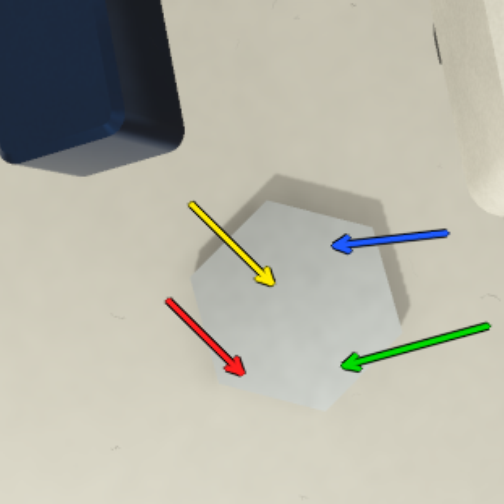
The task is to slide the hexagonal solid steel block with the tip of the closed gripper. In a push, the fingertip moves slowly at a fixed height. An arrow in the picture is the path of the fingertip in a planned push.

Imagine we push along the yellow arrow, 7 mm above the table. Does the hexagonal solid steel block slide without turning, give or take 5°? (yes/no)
yes
